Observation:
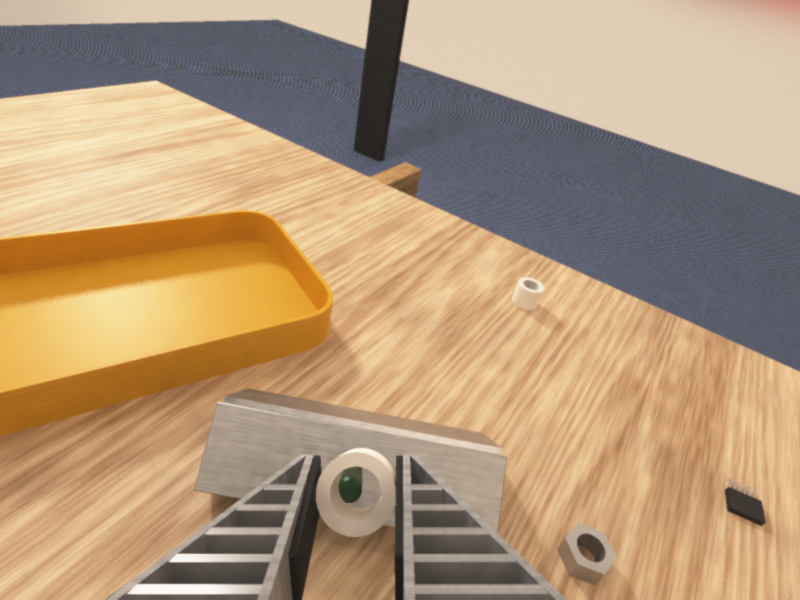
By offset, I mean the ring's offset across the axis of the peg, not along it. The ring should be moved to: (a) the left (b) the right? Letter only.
a

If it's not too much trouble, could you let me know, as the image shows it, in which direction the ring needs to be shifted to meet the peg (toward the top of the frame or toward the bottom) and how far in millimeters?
Toward the bottom of the frame, 2.6 mm

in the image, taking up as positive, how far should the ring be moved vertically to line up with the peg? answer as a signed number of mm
-2.6 mm

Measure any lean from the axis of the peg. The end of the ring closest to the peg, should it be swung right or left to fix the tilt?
It should be swung left.

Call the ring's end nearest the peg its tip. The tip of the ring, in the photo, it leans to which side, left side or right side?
right

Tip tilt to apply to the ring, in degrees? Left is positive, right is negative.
+4.0°
